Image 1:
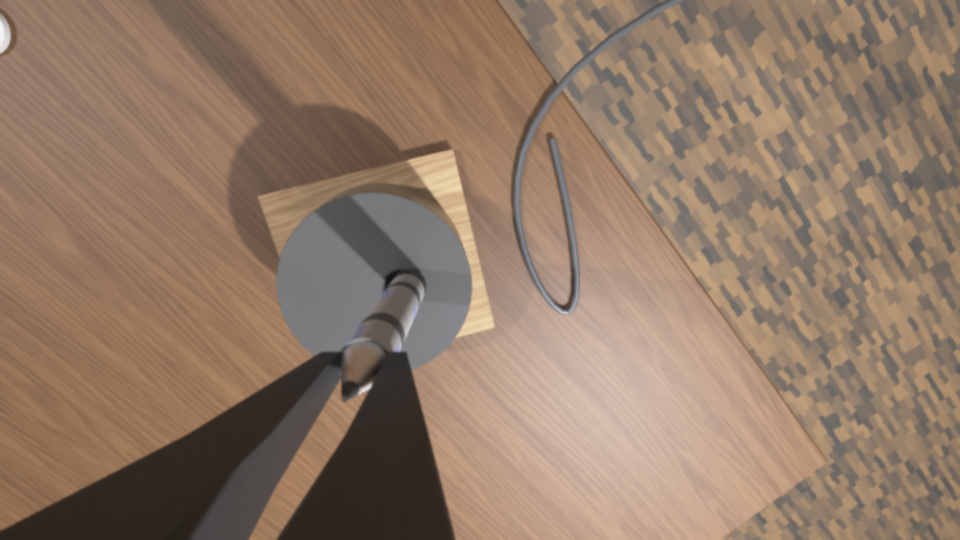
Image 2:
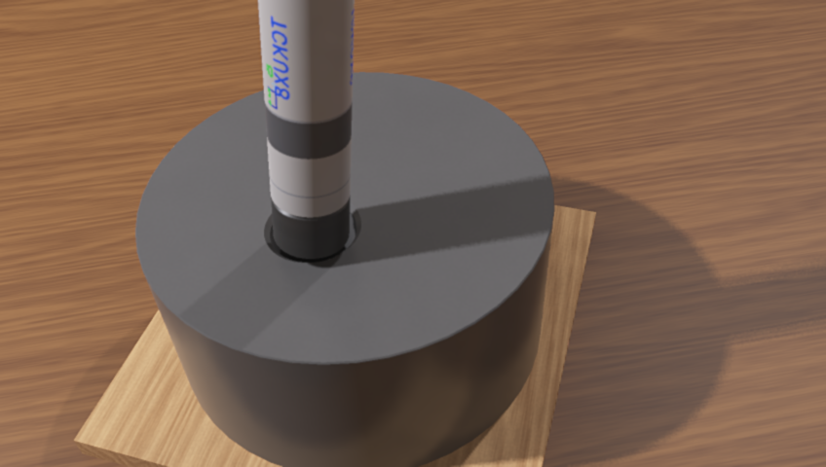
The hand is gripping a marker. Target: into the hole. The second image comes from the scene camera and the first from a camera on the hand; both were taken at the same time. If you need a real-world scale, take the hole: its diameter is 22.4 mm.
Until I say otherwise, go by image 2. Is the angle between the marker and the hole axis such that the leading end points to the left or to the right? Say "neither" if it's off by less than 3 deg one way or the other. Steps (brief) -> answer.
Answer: Leading end at (311, 235)
50 mm back along its center line: (307, 59)
If it were straight, that would be at (280, 66)
The difference has a component of 28.7 px to the right
At about 4.87 px/mm, that's 28.7 / 4.87 = 5.9 mm
Its tail end leans asin(5.9 / 50) = 7° that way, so its leading end points to the left
So: left
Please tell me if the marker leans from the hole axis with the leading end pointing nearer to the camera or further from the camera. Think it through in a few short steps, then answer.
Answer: If it were straight, the marker would be seen about 45° from end-on
It's seen about 47° from end-on
Its tail end leans 47 - 45 = 2° further from the camera, so its leading end points nearer to the camera
So: nearer
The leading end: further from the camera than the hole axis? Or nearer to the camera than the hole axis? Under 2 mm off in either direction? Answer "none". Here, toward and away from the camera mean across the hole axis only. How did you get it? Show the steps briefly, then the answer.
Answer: Image 2: leading end at (311, 235), hole at (312, 226)
Image 1: leading end at (410, 285), hole at (402, 289)
Let g be the gap along the axis, d the offset away from image 2's camera, and s the offset to the right in image 2
s ≈ -0.7 mm
In image 2 it looks -2.0 mm out along the axis: 0.71 g + 0.7 d = -2.0
In image 1 it looks 4.0 mm across the axis (right is positive): -0.62 d - 0.78 s = 4.0
Solving: g = 2.7 mm, d = -5.6 mm
So: nearer
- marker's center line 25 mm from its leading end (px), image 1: (403, 296)
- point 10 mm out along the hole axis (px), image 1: (401, 294)
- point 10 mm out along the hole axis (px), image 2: (307, 198)
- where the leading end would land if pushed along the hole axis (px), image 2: (312, 242)
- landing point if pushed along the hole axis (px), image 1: (410, 283)
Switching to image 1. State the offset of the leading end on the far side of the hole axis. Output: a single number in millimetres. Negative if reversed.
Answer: -3.8
